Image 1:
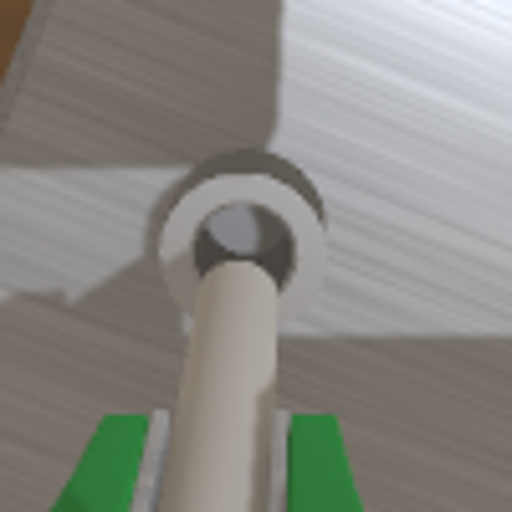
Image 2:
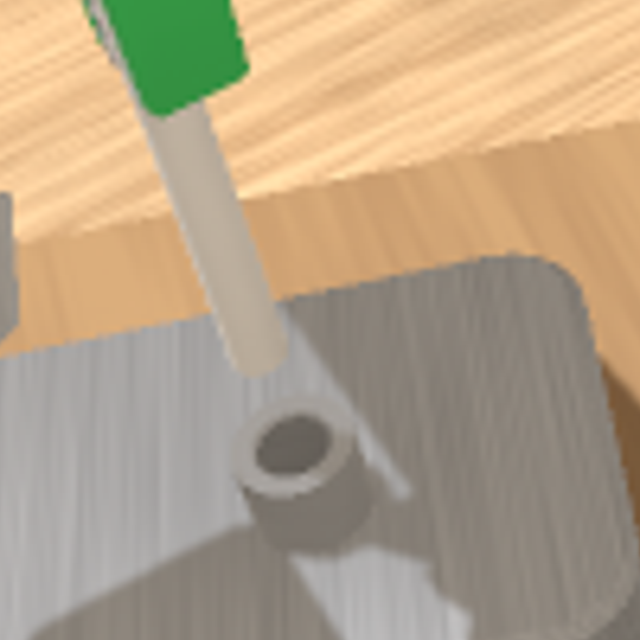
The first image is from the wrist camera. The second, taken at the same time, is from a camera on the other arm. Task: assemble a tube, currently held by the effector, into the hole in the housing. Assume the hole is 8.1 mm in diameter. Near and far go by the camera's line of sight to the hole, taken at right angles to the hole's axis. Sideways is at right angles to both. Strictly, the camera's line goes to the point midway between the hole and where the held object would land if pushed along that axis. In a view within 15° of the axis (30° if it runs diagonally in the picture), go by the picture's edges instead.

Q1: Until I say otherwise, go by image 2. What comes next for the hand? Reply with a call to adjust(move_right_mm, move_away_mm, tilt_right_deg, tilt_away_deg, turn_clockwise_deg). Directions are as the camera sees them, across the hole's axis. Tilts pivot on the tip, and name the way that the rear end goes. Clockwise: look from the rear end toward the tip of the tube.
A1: adjust(0.0, 0.0, 0, 0, 0)
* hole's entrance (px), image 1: (243, 255)
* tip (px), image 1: (237, 299)
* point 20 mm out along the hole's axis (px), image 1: (235, 315)
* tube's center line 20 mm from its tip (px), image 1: (229, 371)
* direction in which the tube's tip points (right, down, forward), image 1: [0.00, -0.22, 0.98]
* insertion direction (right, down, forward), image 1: [0.00, -0.22, 0.98]
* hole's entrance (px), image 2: (292, 443)
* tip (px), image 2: (259, 353)
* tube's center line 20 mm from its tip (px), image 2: (211, 219)
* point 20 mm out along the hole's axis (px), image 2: (249, 322)
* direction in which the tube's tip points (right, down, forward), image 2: [0.10, 0.75, 0.66]
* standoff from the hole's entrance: 15 mm
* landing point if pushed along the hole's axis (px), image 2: (292, 443)
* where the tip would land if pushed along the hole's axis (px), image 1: (243, 255)
